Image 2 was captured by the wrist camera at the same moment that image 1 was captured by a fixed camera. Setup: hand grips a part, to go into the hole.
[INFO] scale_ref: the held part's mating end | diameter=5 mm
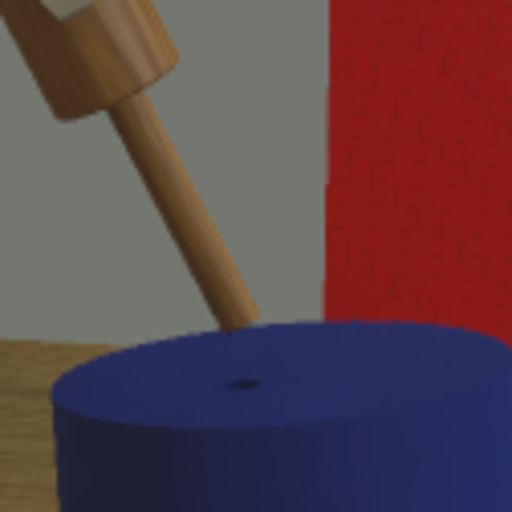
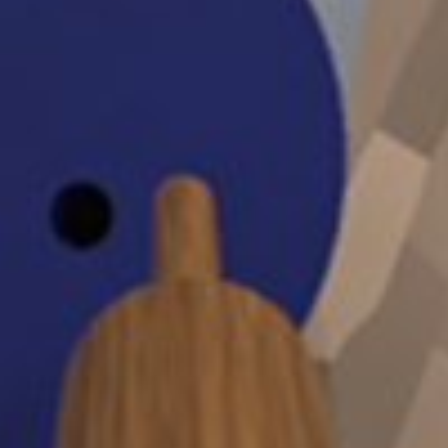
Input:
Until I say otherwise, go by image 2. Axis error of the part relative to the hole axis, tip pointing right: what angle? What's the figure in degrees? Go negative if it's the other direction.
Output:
0
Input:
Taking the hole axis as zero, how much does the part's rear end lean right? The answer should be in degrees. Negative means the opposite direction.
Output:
0
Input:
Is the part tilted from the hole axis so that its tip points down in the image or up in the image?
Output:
up
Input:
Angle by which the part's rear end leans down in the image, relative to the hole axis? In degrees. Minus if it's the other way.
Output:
23
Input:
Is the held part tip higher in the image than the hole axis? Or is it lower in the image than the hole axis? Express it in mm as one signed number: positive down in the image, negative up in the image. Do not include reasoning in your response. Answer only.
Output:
0
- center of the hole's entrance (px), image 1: [238, 385]
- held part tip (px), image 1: [241, 324]
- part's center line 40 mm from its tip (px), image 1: [87, 28]
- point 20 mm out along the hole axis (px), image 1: [228, 222]
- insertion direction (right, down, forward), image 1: [0.03, 0.99, 0.14]
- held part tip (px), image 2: [182, 205]
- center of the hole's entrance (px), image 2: [81, 215]
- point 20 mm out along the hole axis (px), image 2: [68, 206]
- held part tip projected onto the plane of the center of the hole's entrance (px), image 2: [182, 210]
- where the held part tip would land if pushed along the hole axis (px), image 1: [246, 400]
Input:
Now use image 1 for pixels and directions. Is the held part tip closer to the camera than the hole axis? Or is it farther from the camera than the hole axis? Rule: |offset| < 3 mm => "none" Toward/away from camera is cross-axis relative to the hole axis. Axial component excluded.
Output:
closer
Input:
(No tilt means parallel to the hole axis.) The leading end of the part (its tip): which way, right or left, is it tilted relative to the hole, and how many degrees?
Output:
Right, 23°
